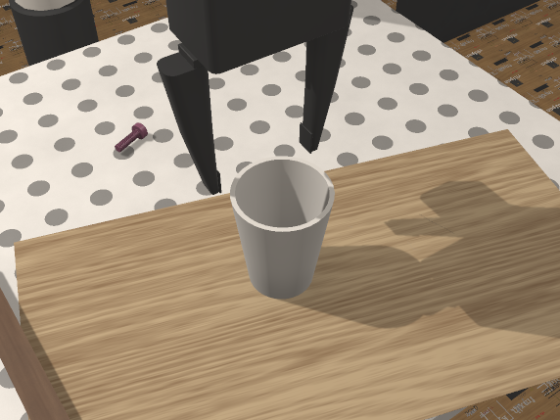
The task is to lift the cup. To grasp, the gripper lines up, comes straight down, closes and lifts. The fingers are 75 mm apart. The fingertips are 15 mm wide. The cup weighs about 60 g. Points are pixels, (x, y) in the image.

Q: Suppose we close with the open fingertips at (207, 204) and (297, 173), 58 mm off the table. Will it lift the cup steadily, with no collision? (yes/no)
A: no
